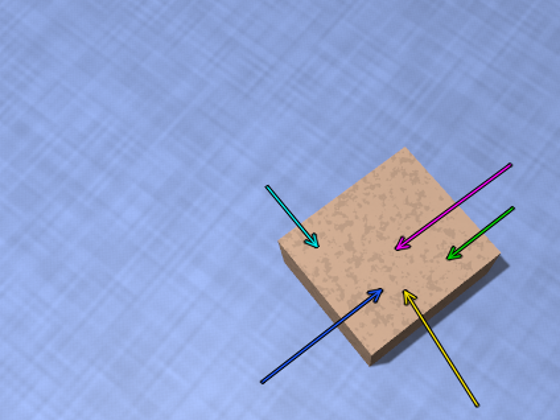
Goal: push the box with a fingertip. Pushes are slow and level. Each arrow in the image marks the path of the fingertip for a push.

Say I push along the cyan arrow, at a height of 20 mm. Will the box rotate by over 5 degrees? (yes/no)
yes
